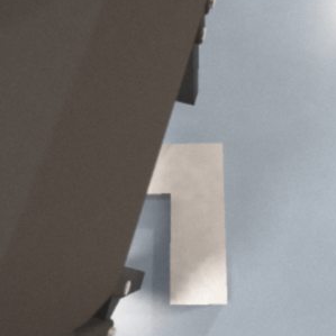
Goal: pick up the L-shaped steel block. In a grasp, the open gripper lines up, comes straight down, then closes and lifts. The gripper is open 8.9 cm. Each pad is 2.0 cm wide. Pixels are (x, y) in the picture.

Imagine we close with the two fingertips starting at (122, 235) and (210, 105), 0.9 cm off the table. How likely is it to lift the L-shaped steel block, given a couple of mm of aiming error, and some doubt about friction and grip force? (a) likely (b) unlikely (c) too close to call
c
